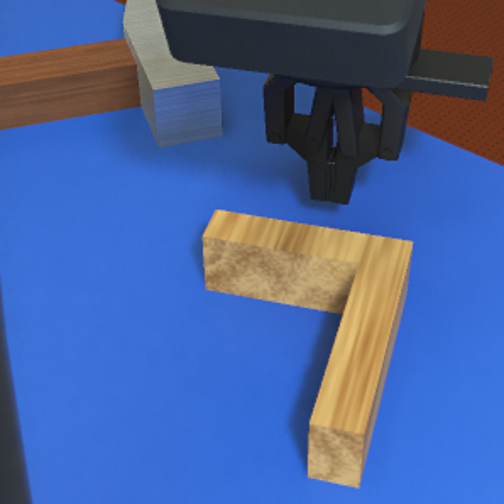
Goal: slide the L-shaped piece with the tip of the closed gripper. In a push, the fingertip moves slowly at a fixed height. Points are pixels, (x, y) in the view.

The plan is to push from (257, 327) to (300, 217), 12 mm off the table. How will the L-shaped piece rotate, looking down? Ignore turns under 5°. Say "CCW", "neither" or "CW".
CW
